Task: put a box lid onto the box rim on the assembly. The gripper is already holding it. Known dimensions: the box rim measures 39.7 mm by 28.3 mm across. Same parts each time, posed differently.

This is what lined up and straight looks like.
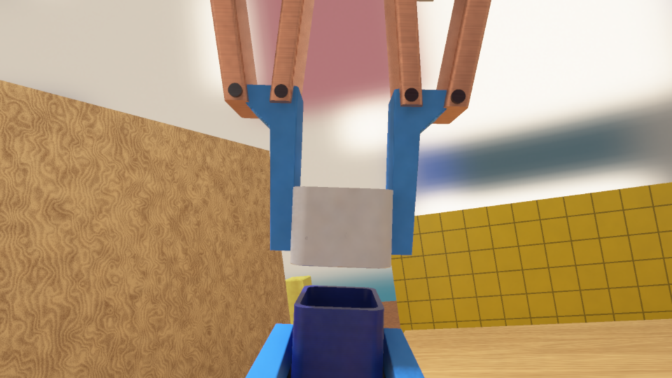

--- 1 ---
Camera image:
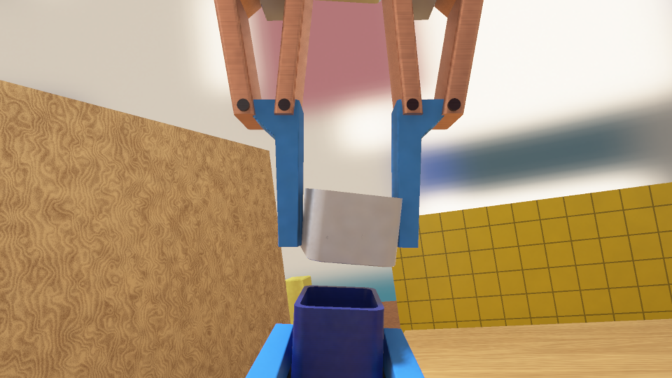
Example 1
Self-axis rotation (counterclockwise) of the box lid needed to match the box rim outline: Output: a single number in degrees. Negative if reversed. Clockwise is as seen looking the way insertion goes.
-11
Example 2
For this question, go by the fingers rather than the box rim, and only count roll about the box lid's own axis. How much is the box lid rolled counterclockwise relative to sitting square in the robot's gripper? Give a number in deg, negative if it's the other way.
+11
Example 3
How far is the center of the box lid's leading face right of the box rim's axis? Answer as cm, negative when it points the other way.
+0.07
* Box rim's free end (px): (339,296)
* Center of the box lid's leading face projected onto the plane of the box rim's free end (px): (341,288)

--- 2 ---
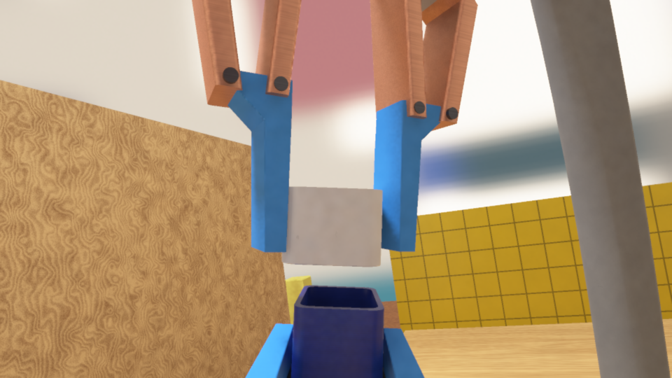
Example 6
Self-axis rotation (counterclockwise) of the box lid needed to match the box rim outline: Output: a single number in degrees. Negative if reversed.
-1
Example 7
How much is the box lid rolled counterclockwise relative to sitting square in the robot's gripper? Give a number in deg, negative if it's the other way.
-24
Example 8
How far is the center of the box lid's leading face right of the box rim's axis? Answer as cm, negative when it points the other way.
-0.32
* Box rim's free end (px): (339,296)
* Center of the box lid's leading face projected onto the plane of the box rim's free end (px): (330,294)

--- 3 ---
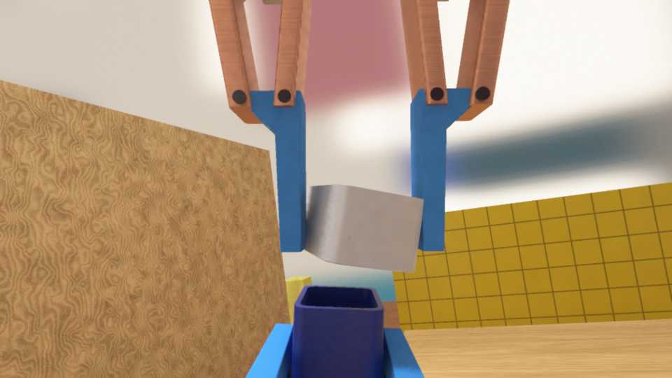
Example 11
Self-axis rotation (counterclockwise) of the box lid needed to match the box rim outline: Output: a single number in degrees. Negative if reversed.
-20
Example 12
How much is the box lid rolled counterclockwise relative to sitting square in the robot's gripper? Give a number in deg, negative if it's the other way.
+20
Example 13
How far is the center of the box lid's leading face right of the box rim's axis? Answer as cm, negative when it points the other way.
+0.40
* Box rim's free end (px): (339,296)
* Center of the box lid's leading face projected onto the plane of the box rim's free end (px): (350,295)

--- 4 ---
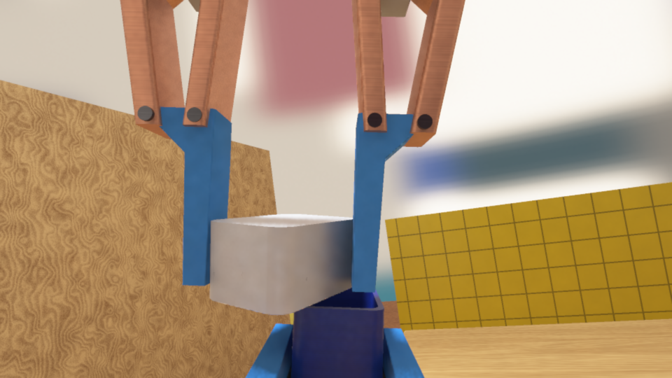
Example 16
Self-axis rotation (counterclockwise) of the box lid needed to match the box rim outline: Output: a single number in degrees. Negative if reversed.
+31
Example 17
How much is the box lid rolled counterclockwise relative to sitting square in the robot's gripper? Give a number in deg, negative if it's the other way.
-31
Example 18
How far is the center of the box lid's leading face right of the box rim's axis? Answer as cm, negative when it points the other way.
-1.84
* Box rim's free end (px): (339,296)
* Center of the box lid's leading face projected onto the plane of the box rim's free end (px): (285,298)

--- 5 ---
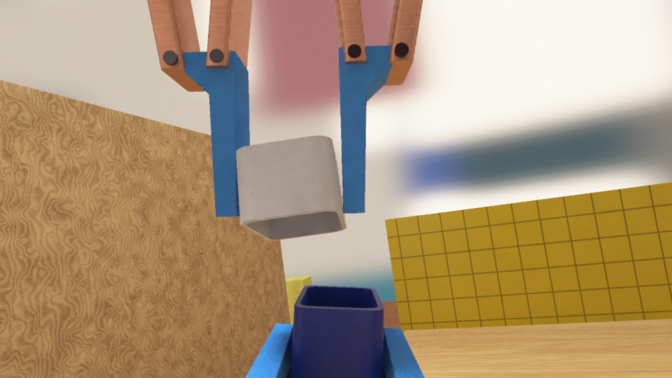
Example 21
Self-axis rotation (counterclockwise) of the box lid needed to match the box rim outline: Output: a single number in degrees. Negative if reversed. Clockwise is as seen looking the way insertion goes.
+3
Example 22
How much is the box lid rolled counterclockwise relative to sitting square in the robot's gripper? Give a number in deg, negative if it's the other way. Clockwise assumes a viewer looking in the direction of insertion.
-3
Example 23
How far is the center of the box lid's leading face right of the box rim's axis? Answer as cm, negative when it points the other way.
-1.49
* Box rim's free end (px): (339,296)
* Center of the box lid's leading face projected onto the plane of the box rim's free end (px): (296,296)

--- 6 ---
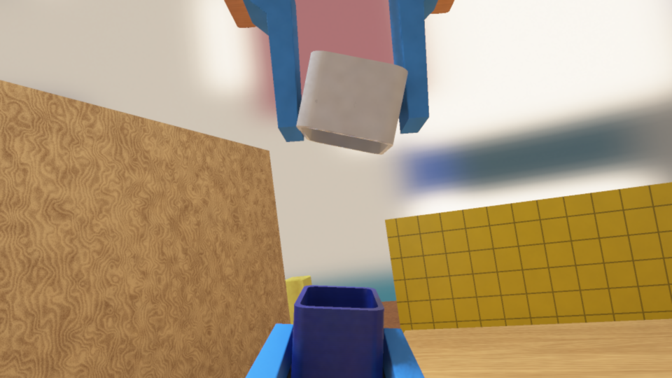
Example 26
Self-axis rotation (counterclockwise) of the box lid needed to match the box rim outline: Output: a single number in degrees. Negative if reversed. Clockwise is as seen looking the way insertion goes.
0
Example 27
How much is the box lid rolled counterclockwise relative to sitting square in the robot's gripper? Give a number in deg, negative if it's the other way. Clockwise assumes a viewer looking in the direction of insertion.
-1
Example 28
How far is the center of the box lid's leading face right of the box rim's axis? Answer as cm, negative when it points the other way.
0.00
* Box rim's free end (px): (339,296)
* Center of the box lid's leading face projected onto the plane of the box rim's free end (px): (339,296)

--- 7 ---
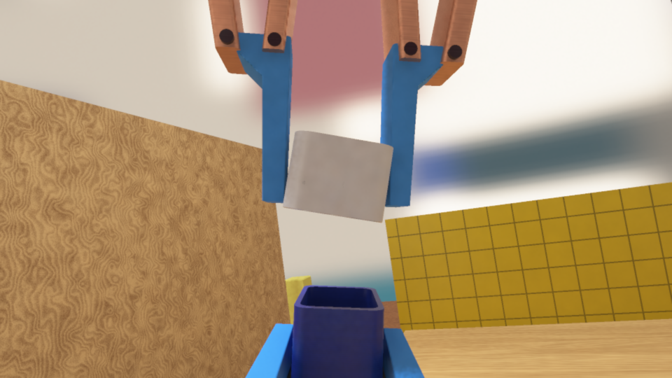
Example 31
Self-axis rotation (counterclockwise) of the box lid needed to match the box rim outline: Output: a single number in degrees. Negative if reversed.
-5
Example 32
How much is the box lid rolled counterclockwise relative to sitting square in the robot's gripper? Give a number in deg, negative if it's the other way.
0
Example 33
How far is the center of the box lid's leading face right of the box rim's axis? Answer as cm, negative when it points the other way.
-0.44
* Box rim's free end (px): (339,296)
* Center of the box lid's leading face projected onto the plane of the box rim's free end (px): (326,296)
